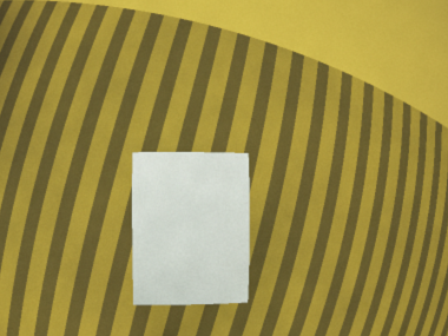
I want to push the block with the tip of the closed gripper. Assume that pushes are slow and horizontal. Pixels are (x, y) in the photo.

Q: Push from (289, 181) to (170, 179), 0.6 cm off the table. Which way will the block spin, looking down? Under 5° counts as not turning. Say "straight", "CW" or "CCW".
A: CCW

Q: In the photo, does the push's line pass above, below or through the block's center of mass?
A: Above it

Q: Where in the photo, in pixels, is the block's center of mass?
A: (185, 226)

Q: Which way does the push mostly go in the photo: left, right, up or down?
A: left
